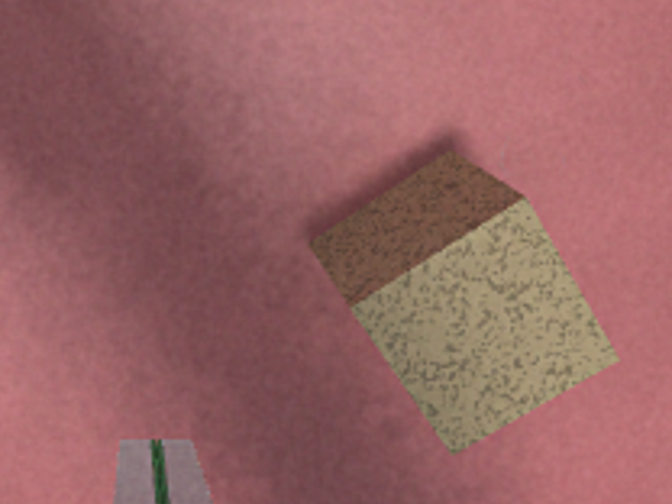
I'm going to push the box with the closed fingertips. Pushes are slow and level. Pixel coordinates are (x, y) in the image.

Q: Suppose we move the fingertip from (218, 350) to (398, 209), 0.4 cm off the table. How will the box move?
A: It slides, and turns clockwise by about 50° (seen from above).
